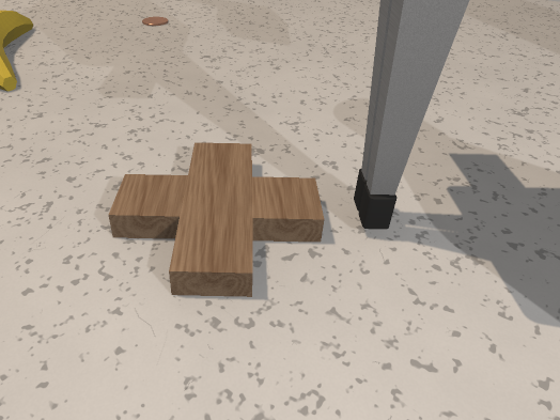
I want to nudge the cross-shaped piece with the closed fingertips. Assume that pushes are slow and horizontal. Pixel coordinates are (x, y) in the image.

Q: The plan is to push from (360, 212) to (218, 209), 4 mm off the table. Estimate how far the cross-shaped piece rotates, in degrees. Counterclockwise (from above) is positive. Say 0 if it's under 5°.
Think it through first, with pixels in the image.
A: In the image, it goes mostly left.
The center of mass is at (218, 206).
The push's line passes through the center of mass.
Pushing left, through the center of mass, slides it with almost no turn.
Answer: 0
